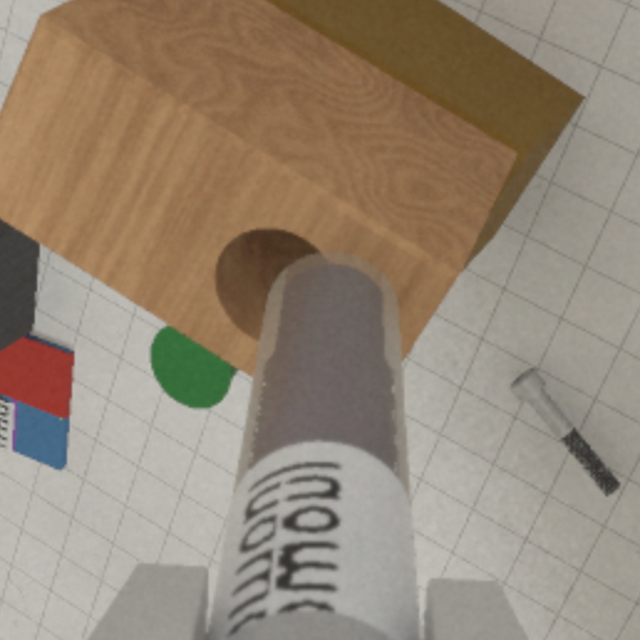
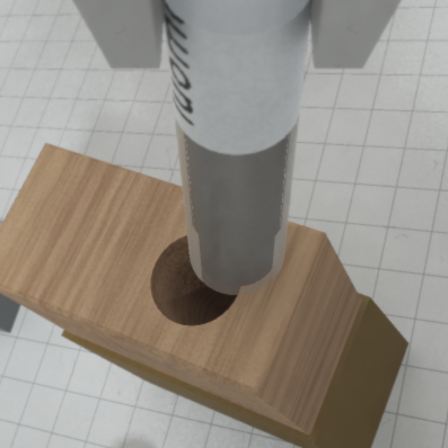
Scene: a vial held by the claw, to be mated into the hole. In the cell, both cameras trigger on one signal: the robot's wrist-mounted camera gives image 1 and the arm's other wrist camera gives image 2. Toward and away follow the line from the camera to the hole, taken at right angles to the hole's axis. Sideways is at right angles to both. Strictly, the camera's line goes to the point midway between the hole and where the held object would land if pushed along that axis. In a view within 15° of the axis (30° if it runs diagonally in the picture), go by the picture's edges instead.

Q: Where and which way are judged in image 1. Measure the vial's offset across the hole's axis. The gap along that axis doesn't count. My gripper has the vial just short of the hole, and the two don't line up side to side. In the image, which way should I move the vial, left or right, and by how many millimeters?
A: Left, 7 mm
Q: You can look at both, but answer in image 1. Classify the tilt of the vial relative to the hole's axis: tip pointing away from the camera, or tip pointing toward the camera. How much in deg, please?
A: away, 12°
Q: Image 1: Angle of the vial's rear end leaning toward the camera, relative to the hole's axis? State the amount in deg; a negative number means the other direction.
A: 12
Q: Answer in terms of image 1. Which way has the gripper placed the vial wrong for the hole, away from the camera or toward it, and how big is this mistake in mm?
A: Toward the camera, 6 mm.
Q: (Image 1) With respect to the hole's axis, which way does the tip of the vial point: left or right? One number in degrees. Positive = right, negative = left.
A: -11
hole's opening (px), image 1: (276,289)
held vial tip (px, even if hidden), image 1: (332,310)
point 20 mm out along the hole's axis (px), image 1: (219,364)
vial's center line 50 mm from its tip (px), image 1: (319,545)
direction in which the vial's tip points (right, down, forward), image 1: [0.01, -0.27, 0.96]
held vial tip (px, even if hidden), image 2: (236,253)
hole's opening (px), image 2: (195,278)
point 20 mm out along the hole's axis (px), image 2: (157,240)
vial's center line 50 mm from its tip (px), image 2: (236,85)
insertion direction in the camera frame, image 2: [0.27, 0.43, 0.86]
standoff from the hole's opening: 6 mm
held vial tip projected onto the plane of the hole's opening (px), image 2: (245,263)
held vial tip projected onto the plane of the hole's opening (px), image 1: (345,289)
